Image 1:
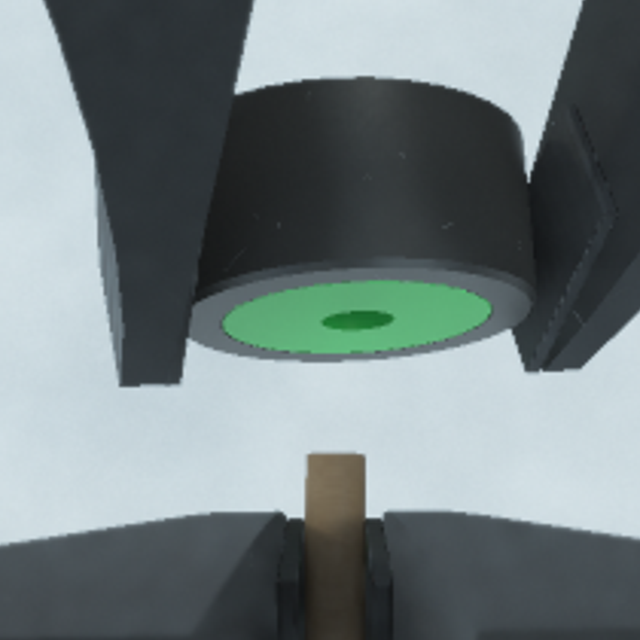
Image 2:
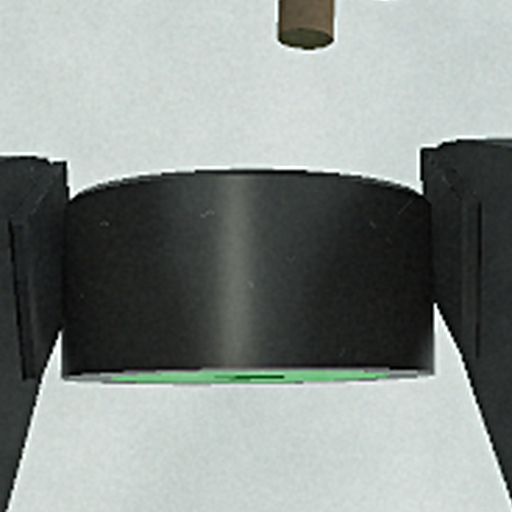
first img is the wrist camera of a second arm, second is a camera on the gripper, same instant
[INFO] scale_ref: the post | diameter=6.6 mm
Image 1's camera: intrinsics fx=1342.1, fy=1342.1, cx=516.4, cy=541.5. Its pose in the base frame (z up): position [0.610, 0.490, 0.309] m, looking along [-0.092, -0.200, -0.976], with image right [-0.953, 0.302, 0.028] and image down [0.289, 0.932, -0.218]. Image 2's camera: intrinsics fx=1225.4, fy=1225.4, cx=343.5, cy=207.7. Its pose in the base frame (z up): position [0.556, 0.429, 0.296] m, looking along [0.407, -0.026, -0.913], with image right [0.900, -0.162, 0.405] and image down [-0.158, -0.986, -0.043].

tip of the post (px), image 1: [335, 455]
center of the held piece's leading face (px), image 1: [358, 320]
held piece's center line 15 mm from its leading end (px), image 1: [349, 200]
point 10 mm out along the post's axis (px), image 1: [335, 367]
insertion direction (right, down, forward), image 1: [0.01, 1.00, -0.06]
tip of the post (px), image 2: [305, 39]
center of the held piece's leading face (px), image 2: [250, 205]
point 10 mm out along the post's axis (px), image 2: [300, 121]
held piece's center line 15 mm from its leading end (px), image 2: [250, 329]
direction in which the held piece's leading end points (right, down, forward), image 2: [-0.02, -0.98, 0.18]
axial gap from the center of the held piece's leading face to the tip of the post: 18 mm
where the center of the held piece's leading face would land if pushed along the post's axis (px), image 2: [258, 66]
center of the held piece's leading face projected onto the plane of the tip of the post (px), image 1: [358, 467]
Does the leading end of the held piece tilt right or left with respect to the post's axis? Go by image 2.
left
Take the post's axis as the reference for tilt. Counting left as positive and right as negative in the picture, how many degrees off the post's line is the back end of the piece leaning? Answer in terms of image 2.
-4°
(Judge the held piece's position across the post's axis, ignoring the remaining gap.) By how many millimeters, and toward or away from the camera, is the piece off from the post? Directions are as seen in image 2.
10 mm away from the camera.
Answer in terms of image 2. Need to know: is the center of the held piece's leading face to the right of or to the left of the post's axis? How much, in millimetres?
5 mm left
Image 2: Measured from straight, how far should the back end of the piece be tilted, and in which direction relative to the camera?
3°, toward the camera
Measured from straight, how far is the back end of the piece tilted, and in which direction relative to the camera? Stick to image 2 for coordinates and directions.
3°, away from the camera
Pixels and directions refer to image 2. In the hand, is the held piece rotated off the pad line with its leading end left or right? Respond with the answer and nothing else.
right
